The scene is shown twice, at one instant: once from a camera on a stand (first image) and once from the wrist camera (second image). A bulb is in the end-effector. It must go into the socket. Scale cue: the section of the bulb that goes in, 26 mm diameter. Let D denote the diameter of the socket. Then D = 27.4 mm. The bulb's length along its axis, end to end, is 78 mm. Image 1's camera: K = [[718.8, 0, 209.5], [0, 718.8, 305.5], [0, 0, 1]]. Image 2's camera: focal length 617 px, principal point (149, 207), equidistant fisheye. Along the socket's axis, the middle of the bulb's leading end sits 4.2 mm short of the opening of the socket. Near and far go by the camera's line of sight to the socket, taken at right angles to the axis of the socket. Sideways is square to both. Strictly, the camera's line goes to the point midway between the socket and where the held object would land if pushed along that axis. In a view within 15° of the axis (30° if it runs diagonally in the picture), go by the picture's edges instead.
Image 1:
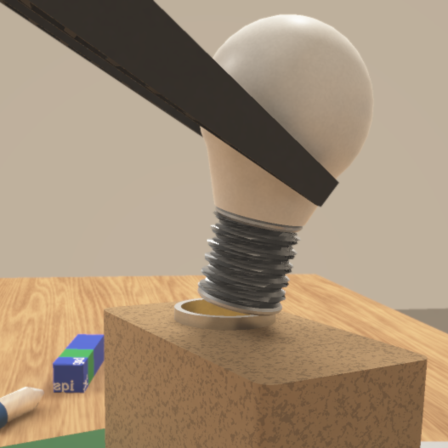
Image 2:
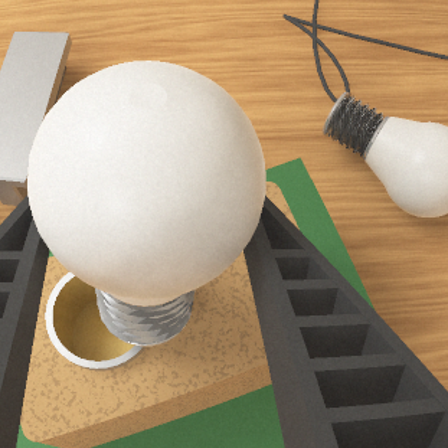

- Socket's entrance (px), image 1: (225, 306)
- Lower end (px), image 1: (239, 301)
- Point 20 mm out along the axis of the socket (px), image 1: (226, 241)
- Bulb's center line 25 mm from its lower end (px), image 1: (259, 217)
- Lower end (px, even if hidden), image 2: (145, 305)
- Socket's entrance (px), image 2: (99, 313)
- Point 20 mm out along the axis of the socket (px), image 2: (85, 292)
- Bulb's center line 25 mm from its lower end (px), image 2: (145, 258)
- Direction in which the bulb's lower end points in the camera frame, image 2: [-0.01, 0.58, 0.82]
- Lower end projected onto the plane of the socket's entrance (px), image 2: (147, 309)
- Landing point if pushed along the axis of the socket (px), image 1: (238, 315)
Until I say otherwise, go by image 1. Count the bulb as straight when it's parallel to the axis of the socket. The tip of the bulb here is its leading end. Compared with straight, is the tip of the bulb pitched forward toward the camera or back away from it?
The tip is pitched back away from the camera.
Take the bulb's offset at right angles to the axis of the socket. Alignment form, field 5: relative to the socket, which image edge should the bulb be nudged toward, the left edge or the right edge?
Left edge
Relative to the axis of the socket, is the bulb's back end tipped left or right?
Right
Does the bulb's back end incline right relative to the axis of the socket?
Yes
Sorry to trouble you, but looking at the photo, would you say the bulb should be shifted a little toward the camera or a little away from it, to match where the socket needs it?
away
